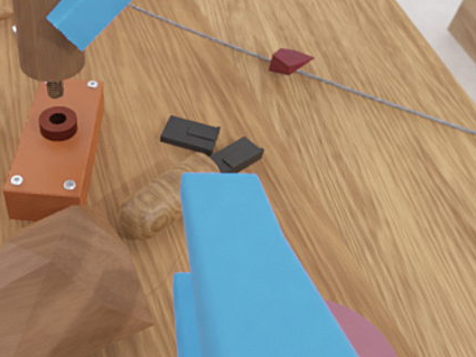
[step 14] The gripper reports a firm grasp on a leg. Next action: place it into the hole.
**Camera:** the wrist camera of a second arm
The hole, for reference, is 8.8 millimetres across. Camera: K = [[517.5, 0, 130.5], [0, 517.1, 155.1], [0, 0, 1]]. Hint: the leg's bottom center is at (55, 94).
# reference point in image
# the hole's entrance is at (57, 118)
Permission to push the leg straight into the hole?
Yes. It's lined up and straight, so slide it straight in.

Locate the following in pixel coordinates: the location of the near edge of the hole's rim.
(58, 124)

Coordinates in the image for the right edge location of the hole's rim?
(66, 117)

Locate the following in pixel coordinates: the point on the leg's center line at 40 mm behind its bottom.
(48, 21)

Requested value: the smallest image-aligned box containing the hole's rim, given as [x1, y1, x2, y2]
[49, 112, 66, 124]

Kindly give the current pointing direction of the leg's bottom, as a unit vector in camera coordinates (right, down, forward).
[-0.03, 0.69, 0.72]

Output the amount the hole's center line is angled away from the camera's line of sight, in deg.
48°

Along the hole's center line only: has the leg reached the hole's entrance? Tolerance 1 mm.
no

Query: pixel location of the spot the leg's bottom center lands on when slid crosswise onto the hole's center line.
(55, 94)

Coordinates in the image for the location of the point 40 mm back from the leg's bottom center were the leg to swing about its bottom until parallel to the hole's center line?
(48, 21)

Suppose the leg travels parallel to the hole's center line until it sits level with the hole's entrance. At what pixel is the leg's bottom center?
(58, 118)
